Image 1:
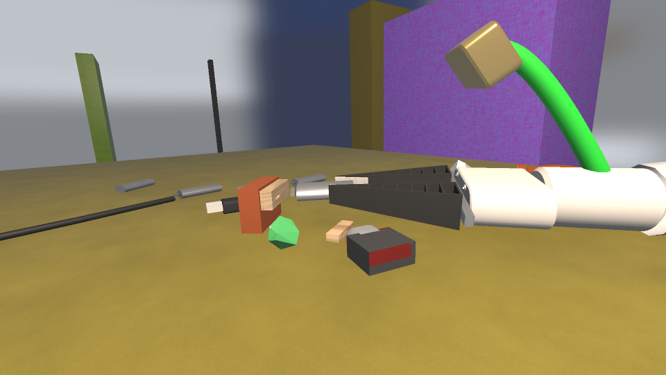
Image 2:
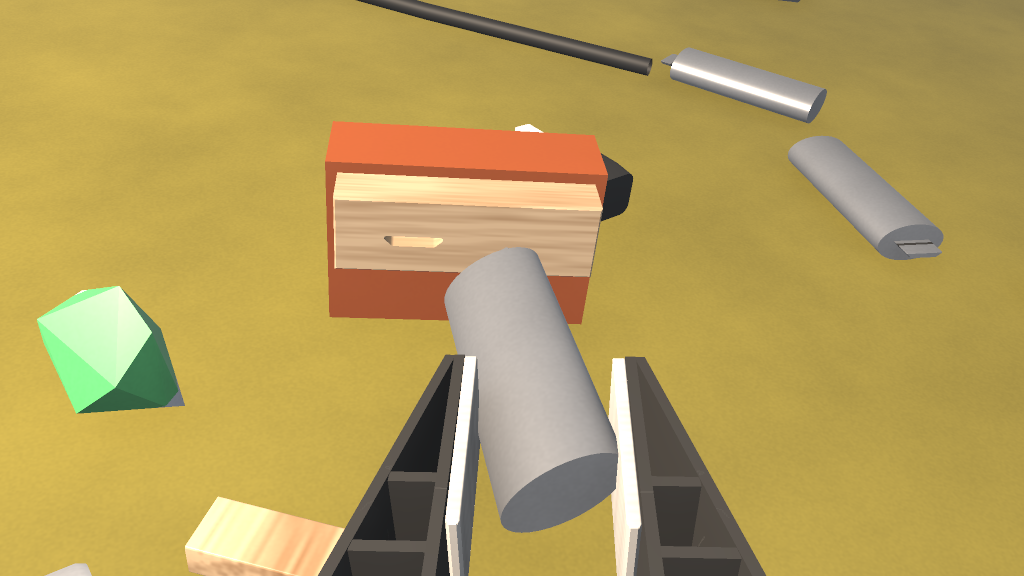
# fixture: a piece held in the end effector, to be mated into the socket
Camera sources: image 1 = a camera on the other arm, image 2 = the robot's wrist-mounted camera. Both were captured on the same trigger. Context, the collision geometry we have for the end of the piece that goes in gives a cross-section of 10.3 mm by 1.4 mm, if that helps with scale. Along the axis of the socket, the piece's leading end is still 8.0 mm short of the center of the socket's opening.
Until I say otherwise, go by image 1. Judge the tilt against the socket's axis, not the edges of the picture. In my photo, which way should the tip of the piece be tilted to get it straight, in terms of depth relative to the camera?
Away from the camera
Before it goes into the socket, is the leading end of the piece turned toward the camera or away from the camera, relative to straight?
toward
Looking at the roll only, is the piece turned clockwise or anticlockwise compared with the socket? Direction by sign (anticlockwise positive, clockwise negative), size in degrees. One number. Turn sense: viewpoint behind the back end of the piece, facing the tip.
+35
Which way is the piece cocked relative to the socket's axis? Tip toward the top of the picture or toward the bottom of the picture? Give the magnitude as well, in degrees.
Down, 3°
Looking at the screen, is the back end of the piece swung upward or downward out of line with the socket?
upward
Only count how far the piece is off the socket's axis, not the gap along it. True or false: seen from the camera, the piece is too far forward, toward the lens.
False
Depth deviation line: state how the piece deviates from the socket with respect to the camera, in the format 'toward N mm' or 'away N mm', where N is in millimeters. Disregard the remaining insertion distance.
away 13 mm
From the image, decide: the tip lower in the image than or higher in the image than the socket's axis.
Higher
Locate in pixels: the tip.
[290, 192]
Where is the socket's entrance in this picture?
[277, 197]
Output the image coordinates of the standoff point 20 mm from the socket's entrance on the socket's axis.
[300, 197]
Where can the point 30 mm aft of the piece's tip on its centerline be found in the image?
[324, 190]
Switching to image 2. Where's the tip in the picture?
[485, 263]
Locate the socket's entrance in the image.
[413, 241]
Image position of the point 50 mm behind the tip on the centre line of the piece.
[552, 458]
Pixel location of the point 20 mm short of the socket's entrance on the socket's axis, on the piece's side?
[412, 304]
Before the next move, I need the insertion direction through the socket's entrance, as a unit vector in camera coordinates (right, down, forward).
[-0.08, -0.58, 0.81]
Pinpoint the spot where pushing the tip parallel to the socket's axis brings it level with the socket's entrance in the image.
[483, 239]
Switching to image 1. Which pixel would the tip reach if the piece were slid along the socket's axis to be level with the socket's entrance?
[281, 192]
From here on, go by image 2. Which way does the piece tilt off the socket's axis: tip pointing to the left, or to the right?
Left
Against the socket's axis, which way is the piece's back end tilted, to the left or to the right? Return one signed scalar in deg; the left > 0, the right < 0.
-8
